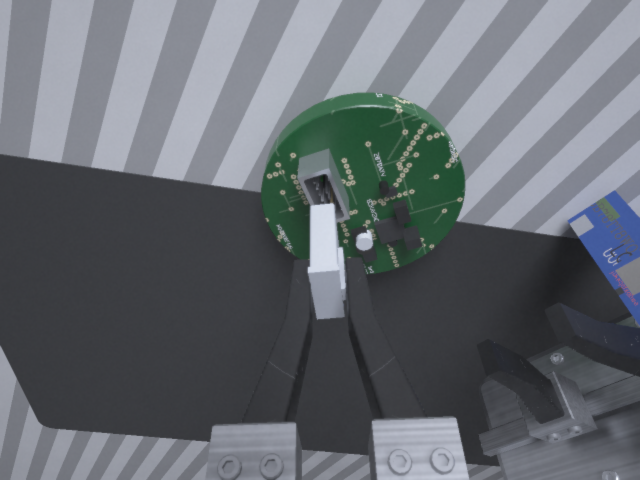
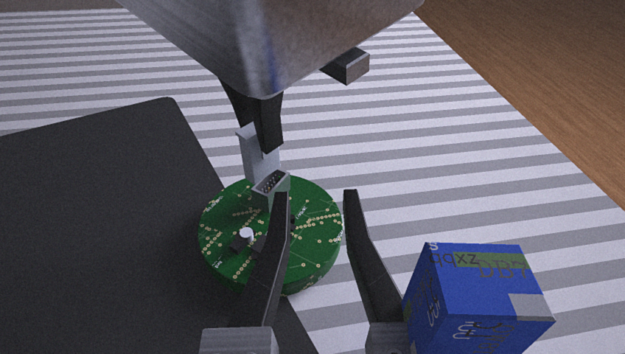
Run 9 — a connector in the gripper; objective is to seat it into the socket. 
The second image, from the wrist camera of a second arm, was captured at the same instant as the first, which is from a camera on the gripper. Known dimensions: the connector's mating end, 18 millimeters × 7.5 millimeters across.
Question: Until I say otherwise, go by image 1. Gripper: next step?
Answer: Turn the connector 14.2 degrees counterclockwise, as seen from its rear end. Shift the connector 4.4 mm to the near side. Then push it straight in.
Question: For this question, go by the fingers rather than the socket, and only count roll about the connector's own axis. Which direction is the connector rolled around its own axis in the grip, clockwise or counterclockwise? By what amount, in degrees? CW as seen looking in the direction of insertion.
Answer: 4.2 degrees counterclockwise
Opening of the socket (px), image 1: x=324, y=199
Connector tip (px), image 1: x=325, y=226
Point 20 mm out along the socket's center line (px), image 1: x=324, y=237
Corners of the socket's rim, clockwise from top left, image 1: x=303, y=180, x=326, y=173, x=344, y=216, x=323, y=223
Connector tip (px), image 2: x=263, y=172
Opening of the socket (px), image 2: x=270, y=180
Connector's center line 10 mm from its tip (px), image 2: x=261, y=157
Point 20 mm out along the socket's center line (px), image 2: x=268, y=151
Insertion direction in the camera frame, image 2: [-0.03, 0.73, 0.69]
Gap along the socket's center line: 8.7 mm
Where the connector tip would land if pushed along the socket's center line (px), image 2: x=264, y=184
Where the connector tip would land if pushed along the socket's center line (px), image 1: x=325, y=210
